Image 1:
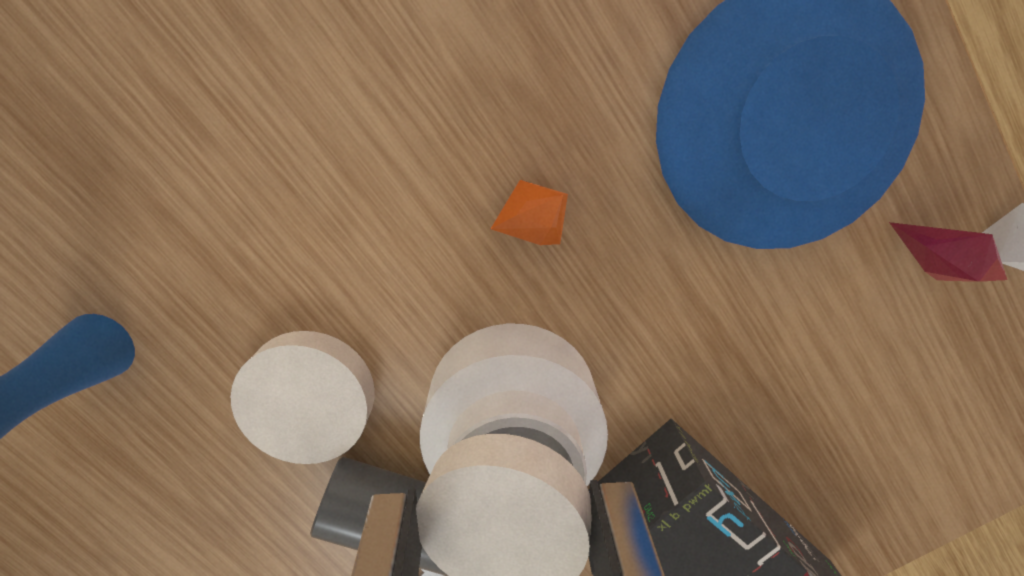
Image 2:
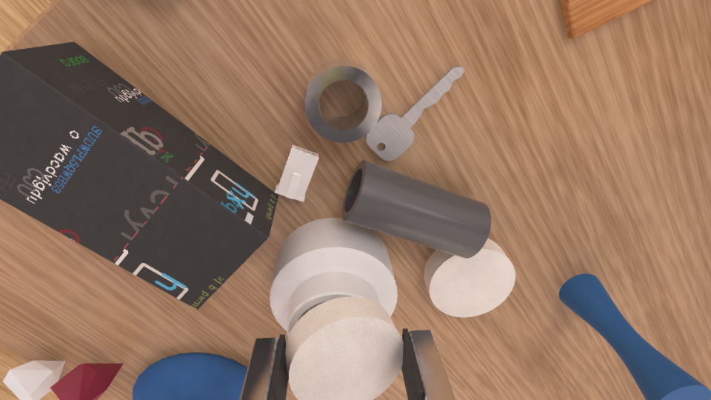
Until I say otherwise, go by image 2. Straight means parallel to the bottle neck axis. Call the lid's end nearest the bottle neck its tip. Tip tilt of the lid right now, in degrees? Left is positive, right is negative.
+12°
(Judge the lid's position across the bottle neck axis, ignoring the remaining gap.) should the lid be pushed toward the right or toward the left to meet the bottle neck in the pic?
toward the left
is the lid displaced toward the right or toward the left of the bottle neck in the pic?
toward the right
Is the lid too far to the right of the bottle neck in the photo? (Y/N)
Y
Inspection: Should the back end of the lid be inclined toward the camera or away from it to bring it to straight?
The back end should be inclined 5° away from the camera.
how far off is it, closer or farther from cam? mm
closer, 1 mm
